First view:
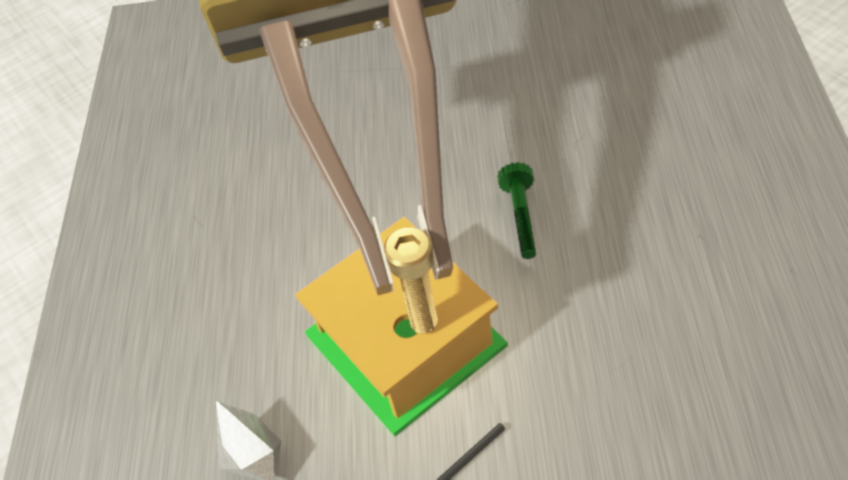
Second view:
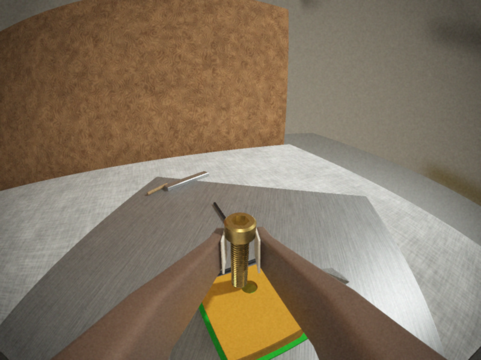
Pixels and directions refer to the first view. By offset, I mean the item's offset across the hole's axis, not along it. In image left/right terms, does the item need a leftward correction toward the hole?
Yes

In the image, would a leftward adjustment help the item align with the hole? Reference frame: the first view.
Yes

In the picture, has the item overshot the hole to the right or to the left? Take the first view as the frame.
It has overshot to the right.

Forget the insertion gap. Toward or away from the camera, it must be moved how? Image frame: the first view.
Away from the camera

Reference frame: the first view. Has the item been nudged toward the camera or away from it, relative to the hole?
Toward it
